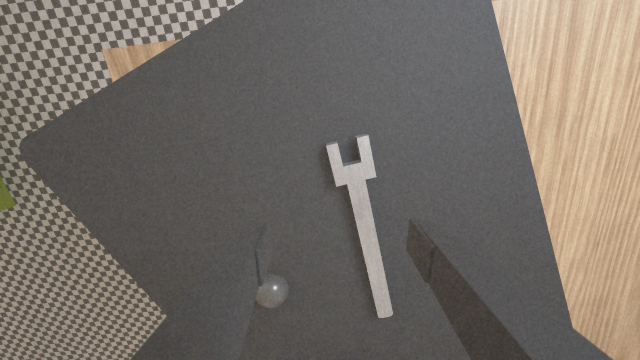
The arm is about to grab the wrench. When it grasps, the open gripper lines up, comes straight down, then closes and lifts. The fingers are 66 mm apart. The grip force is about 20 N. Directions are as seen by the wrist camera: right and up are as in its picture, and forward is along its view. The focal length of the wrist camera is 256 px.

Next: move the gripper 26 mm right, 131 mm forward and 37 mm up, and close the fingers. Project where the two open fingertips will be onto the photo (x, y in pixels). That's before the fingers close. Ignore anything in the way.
[322, 170] and [388, 169]

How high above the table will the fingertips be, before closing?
6 mm

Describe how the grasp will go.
It swings in the fingers, since they grip too far from its center of mass.

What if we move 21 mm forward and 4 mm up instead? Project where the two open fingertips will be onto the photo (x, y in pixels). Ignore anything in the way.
[278, 221] and [394, 219]

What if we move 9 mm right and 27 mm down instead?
[289, 292] and [425, 289]

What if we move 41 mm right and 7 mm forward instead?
[354, 234] and [483, 231]

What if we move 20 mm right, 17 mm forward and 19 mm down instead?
[314, 264] and [434, 262]
